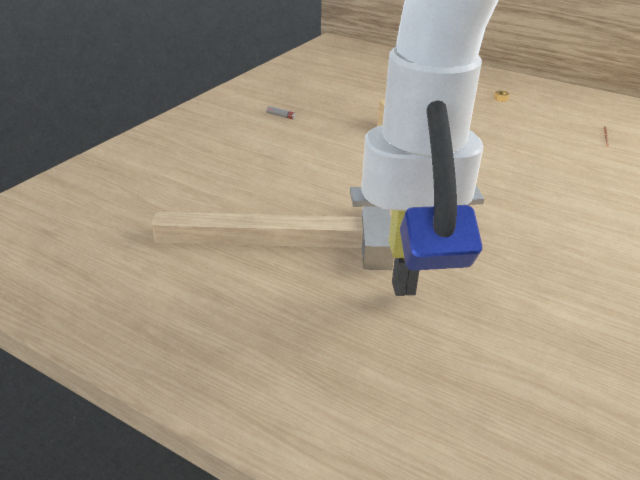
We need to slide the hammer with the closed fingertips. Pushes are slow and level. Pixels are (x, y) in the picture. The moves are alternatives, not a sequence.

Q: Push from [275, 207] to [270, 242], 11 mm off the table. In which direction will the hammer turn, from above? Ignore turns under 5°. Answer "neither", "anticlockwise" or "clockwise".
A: anticlockwise

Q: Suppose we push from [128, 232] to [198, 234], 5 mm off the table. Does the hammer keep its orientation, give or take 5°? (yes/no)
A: yes

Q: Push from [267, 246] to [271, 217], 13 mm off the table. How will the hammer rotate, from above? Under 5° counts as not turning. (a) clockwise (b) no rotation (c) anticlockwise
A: a

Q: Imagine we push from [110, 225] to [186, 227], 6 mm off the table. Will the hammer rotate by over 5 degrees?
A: No
